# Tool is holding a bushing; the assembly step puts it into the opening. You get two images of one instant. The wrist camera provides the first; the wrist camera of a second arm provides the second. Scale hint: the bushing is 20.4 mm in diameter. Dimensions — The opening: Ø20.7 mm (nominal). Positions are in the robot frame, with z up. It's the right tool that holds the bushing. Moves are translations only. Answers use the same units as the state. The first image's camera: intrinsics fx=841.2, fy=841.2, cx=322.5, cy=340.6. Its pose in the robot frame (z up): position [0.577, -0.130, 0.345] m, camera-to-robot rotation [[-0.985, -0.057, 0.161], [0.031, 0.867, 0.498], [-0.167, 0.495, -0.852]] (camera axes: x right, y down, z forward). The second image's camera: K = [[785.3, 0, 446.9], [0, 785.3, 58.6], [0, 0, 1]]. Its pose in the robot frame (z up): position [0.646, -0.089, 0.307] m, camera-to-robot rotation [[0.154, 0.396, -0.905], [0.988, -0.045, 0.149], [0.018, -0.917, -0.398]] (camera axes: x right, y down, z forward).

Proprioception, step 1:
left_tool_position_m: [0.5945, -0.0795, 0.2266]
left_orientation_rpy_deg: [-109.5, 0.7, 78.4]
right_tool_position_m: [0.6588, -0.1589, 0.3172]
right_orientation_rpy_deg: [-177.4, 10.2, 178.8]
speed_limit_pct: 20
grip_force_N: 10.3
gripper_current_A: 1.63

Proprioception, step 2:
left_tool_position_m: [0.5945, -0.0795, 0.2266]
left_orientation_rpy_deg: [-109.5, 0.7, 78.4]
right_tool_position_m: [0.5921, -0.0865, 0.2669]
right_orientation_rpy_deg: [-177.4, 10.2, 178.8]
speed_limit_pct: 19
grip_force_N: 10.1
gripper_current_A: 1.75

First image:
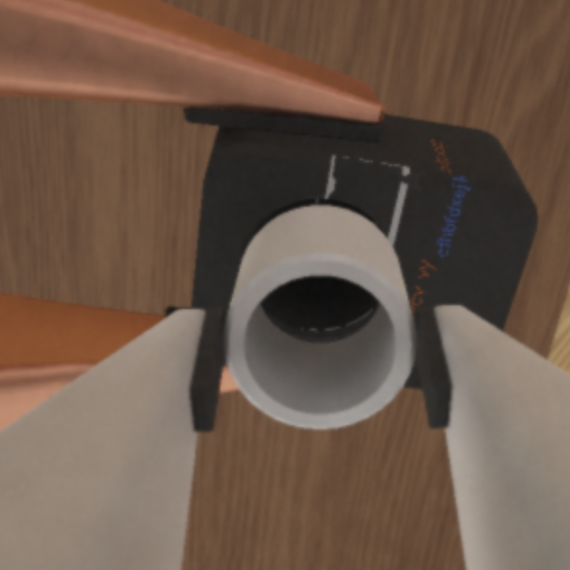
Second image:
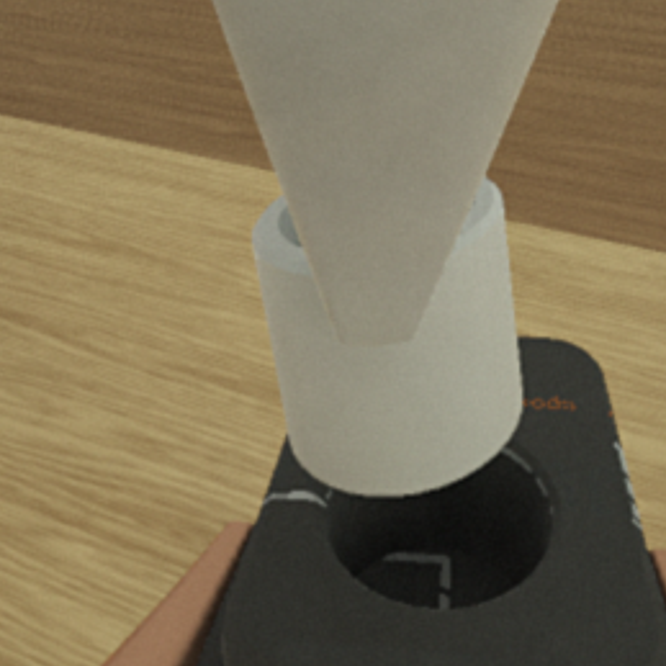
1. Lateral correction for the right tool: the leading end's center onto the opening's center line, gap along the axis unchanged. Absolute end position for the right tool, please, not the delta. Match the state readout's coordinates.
[0.5923, -0.0832, 0.2668]

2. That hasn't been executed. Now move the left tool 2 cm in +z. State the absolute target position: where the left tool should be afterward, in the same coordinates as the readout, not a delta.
[0.5945, -0.0795, 0.2466]
